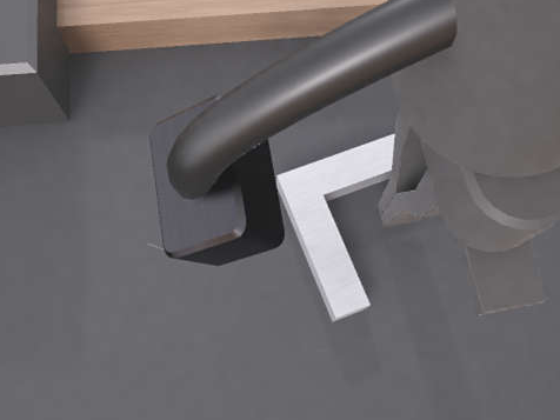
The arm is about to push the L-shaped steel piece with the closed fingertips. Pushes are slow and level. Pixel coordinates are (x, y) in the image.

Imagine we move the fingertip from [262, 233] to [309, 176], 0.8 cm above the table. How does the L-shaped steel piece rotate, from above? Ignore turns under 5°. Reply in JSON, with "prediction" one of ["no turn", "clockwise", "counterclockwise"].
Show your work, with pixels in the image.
In the image, it goes mostly up.
The center of mass is at [357, 196].
The push's line passes left of the center of mass.
Pushing up, left of the center of mass, turns it clockwise.
Answer: {"prediction": "clockwise"}
